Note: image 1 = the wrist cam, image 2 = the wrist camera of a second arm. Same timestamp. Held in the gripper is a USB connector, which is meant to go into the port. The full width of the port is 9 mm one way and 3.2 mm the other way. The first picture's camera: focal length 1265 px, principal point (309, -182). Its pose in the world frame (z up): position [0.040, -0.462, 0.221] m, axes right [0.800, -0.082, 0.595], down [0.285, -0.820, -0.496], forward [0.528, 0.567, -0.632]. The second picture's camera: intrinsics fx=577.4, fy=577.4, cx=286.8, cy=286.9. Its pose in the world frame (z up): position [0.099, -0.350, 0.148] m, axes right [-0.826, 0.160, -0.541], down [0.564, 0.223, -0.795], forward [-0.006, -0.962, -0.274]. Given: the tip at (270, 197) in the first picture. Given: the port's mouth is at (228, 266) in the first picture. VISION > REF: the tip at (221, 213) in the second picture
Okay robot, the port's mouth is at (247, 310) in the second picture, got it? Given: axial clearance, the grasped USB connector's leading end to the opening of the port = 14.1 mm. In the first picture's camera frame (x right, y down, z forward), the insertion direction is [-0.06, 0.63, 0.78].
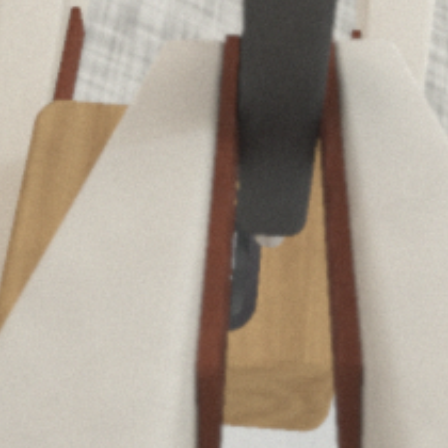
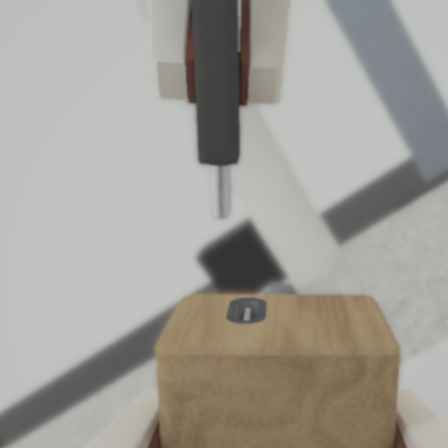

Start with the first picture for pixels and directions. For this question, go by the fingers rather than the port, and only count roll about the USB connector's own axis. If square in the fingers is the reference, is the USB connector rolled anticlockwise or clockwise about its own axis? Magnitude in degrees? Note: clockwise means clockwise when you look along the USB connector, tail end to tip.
Clockwise, 2°
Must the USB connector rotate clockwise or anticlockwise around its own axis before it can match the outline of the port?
Clockwise
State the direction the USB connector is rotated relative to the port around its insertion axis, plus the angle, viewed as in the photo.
counterclockwise, 3°
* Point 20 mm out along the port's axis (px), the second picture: (245, 168)
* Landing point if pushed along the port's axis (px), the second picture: (224, 311)
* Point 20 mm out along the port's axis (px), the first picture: (230, 173)
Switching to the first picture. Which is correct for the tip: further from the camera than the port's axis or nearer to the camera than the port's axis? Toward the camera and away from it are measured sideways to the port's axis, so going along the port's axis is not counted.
Further
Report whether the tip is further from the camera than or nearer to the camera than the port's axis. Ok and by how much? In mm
Further, 0.7 mm
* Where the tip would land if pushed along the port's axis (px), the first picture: (265, 260)
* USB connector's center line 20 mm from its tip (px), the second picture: (217, 55)
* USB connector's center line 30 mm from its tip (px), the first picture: (286, 4)
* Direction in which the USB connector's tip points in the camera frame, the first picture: [-0.05, 0.63, 0.78]
